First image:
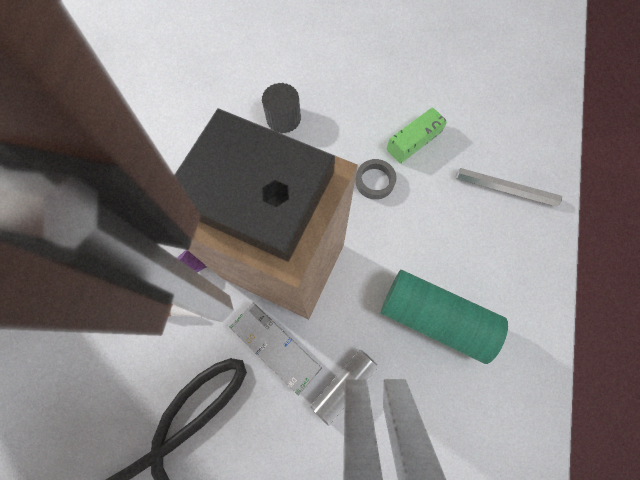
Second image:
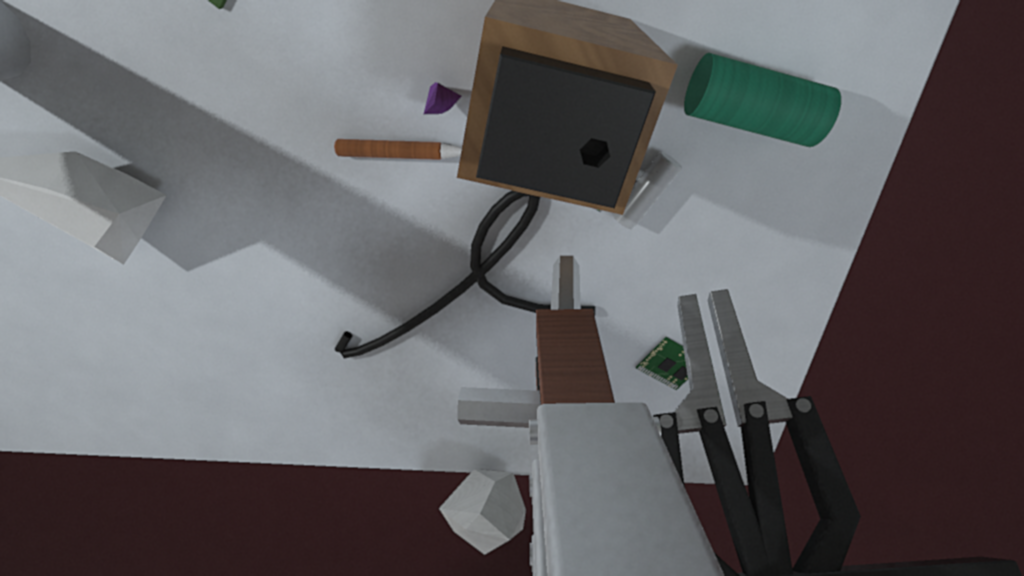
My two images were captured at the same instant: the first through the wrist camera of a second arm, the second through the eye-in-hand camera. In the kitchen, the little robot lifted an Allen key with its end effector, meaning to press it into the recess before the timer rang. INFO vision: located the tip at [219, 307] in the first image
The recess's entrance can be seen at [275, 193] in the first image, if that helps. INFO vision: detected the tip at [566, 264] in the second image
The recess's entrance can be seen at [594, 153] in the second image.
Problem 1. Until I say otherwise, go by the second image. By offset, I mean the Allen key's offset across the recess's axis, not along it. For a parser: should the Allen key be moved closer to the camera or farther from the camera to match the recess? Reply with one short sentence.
It should be moved closer to the camera.
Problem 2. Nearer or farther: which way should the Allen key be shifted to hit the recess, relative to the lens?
Nearer
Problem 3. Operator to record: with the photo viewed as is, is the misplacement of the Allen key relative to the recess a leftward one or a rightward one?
Leftward
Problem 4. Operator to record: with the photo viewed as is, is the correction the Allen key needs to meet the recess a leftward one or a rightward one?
Rightward
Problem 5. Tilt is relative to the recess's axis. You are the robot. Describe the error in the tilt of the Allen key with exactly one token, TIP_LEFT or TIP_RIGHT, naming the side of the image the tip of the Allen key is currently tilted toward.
TIP_RIGHT
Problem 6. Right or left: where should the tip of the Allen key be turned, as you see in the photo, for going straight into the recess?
left
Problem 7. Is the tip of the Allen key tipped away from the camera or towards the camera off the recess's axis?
away
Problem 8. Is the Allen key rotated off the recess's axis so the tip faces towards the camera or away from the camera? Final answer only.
away
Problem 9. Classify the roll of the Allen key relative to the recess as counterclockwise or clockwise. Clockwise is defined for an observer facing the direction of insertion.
counterclockwise
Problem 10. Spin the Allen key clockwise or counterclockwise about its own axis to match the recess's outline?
clockwise
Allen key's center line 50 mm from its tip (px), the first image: [142, 265]
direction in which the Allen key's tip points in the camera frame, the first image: [0.05, 0.34, 0.94]
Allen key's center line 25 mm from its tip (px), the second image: [565, 300]
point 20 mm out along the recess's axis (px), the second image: [600, 175]
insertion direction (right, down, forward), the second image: [0.04, -0.54, 0.84]
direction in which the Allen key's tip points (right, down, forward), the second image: [0.09, -0.52, 0.85]
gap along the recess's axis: 0.4 mm
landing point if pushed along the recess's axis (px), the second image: [566, 264]
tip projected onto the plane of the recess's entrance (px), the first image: [220, 307]
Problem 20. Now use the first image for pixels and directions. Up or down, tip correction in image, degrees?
Up 2°
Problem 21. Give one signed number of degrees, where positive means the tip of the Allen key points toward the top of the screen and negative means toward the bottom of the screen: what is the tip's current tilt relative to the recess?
-2
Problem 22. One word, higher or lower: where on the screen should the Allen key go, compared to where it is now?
higher
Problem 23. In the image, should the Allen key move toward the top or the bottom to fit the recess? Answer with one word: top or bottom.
top
